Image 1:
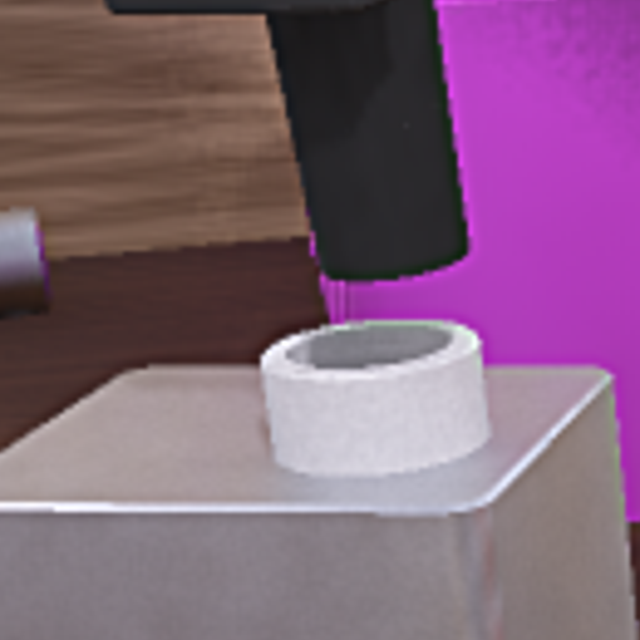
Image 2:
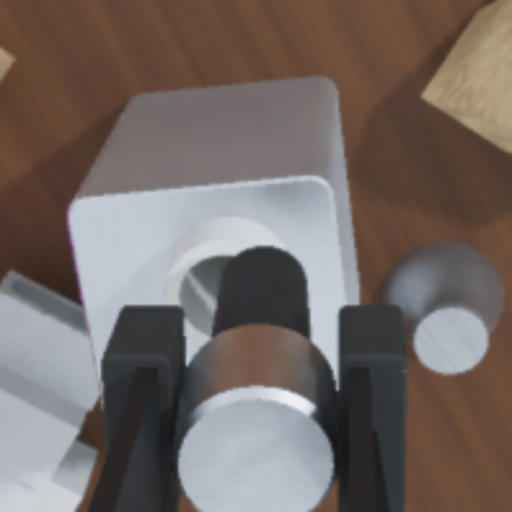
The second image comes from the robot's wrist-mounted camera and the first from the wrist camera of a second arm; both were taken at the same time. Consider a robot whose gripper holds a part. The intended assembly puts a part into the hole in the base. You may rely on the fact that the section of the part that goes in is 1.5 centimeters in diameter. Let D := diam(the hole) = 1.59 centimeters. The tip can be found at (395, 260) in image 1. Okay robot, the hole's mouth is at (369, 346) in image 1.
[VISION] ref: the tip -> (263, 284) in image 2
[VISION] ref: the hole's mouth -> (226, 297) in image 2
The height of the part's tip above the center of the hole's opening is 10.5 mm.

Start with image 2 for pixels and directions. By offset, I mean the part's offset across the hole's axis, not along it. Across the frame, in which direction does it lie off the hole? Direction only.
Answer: right
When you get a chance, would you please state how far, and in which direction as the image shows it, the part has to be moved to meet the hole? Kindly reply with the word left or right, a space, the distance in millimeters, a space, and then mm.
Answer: left 6 mm
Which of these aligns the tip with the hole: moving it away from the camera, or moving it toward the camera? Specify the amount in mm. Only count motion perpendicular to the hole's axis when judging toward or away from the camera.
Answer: away, 9 mm
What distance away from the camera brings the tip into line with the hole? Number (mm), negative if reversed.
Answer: 9
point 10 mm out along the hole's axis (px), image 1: (356, 244)
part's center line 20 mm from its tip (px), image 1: (357, 45)
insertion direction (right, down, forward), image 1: [0.05, 0.93, 0.36]
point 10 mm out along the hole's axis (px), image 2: (219, 326)
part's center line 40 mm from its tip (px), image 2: (257, 438)
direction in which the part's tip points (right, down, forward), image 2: [-0.05, -0.32, 0.95]
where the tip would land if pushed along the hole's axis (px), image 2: (268, 255)
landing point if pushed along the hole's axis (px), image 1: (409, 369)
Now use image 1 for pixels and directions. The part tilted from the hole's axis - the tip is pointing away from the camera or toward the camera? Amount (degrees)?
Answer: away, 1.5 degrees
